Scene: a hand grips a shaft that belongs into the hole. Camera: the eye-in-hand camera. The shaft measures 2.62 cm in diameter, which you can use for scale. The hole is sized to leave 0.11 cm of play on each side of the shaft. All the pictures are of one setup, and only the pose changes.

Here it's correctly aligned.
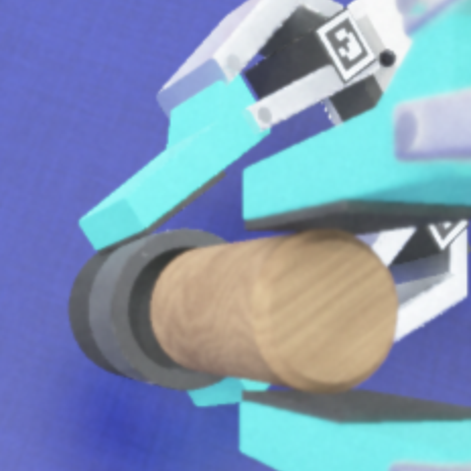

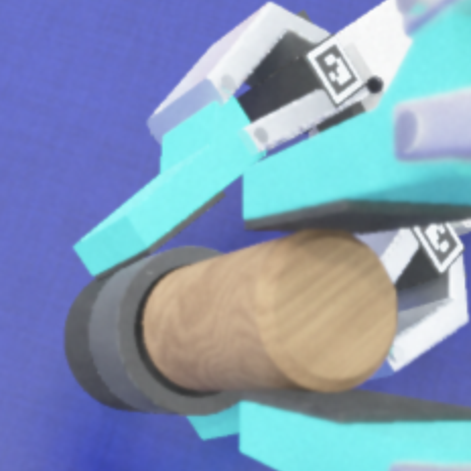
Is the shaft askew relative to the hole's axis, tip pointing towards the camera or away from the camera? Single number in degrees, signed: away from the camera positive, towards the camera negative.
0
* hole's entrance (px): (196, 330)
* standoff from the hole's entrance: 0.1 mm

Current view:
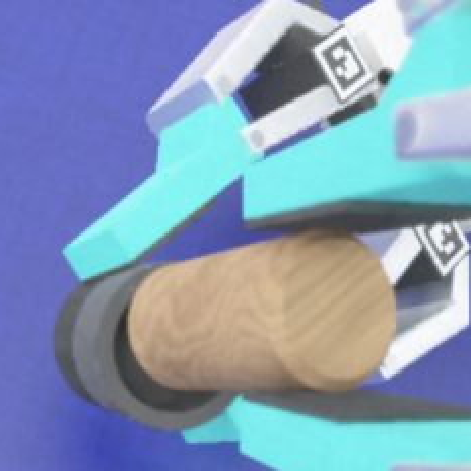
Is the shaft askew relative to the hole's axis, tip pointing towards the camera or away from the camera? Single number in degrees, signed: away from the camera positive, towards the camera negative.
-8
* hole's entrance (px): (176, 346)
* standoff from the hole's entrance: 2.1 mm

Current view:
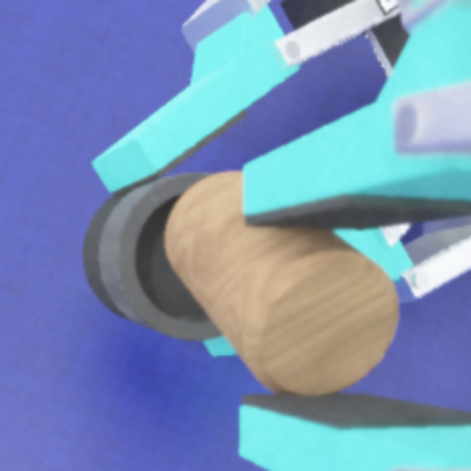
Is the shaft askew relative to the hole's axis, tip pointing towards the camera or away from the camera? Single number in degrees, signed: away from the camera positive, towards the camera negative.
-1
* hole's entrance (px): (198, 257)
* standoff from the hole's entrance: 5.0 mm

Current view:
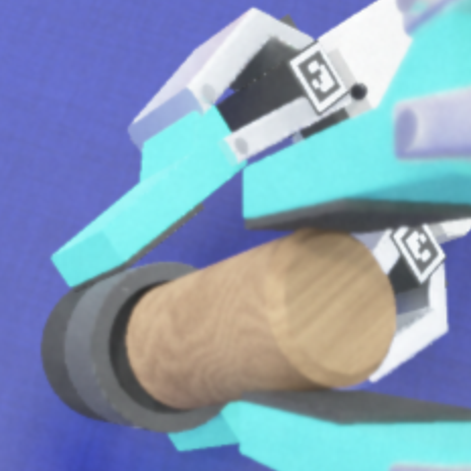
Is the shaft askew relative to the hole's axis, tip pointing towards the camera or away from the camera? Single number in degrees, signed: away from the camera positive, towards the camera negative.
-7
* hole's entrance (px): (171, 347)
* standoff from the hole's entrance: 2.0 mm
